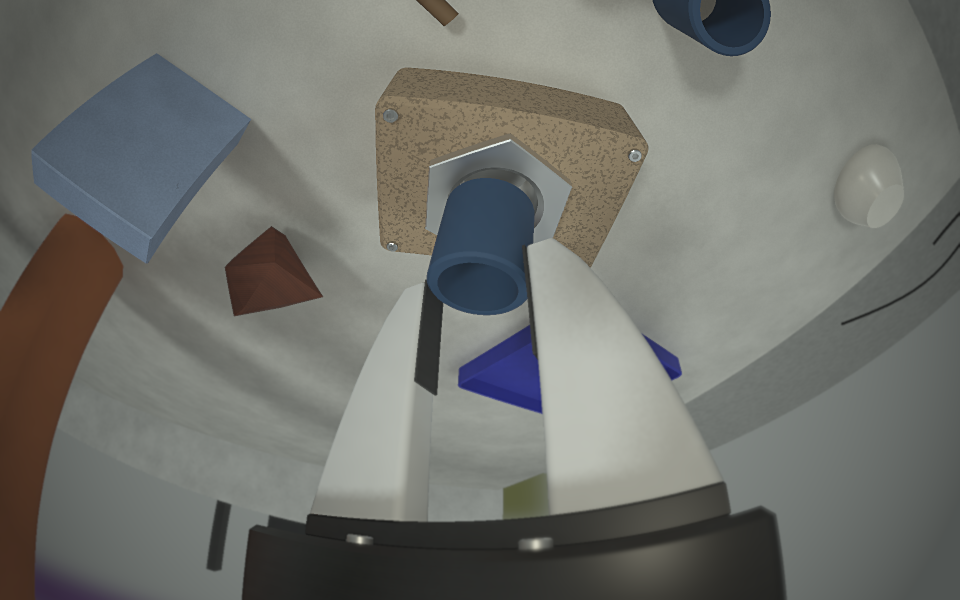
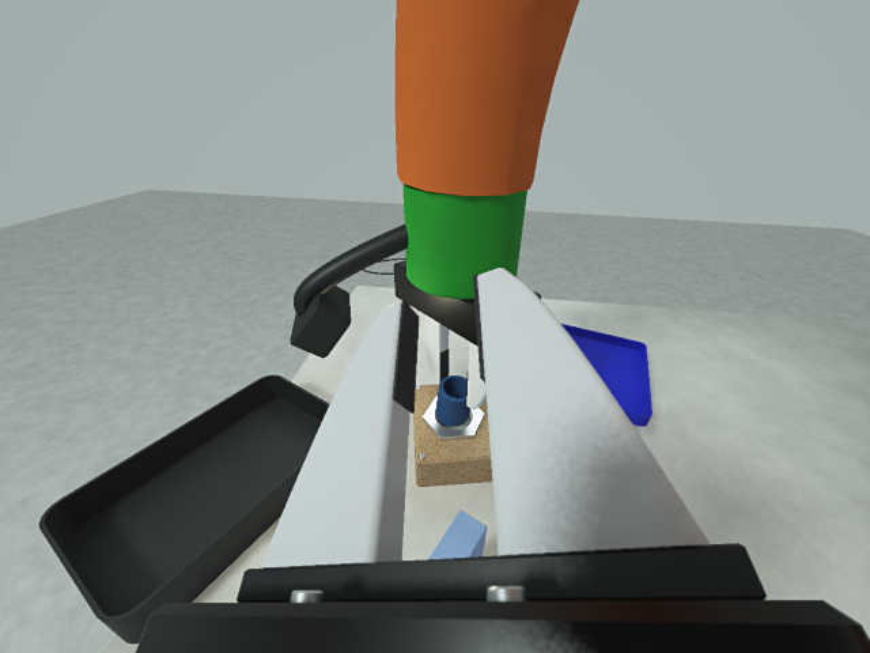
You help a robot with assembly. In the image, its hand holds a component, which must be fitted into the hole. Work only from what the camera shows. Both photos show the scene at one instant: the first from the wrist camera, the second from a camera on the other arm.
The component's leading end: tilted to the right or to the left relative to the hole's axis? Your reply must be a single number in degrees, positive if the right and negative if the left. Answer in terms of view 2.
-5
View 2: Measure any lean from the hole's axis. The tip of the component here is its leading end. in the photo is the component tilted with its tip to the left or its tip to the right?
left
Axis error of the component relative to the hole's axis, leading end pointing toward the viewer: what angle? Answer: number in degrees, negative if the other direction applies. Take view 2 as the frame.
-4
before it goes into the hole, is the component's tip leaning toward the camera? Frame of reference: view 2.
no
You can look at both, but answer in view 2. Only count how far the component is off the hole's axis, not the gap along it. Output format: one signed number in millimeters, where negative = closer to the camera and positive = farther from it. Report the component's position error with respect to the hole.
-2
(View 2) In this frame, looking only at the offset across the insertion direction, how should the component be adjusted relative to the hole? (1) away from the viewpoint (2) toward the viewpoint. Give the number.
1
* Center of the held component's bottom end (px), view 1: x=489, y=213
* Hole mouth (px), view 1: x=495, y=208
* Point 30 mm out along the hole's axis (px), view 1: x=495, y=274
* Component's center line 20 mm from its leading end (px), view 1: x=482, y=259
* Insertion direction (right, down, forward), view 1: [0.02, -0.79, 0.61]
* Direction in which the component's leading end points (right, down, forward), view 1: [0.13, -0.82, 0.55]
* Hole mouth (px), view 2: x=453, y=414
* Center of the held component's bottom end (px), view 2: x=452, y=412
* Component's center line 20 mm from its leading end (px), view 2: x=455, y=396
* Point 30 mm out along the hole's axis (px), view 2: x=455, y=388
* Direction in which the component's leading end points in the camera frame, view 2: [-0.12, 0.80, 0.59]
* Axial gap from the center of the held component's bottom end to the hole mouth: 5 mm
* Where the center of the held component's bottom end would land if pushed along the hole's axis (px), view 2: x=451, y=416
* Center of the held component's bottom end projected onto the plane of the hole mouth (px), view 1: x=489, y=203
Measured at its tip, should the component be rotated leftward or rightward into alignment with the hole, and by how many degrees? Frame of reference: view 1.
Leftward, 6°
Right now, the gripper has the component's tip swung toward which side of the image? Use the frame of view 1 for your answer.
Right
